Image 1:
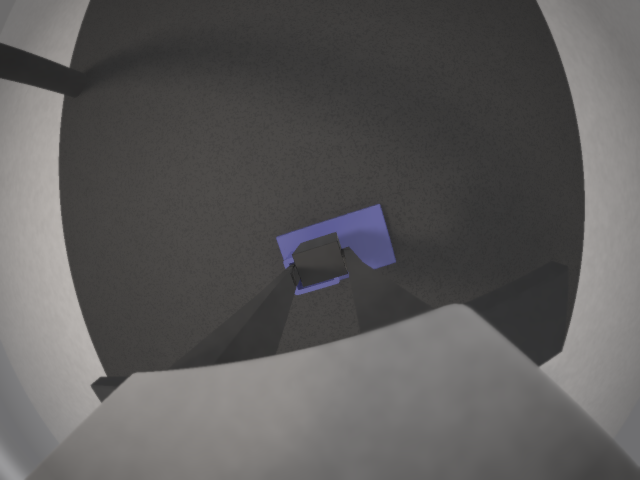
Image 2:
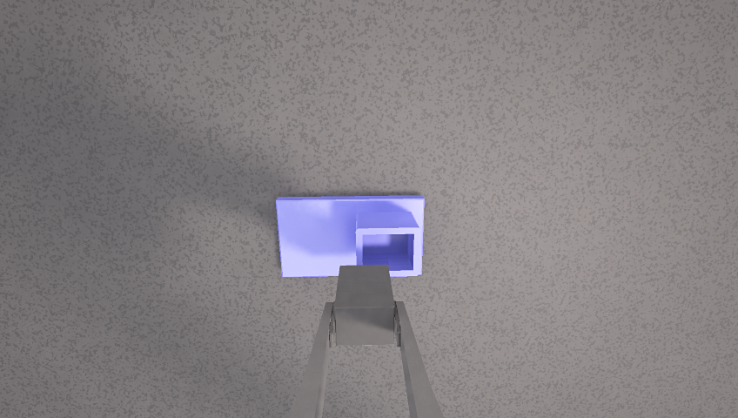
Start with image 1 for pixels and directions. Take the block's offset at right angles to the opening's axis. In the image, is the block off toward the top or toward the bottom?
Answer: Top
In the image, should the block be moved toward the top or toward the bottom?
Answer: Bottom
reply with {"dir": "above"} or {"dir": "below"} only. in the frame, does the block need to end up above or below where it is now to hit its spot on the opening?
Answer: {"dir": "below"}
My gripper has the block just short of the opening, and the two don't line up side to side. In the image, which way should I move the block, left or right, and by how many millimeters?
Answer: Left, 9.3 mm
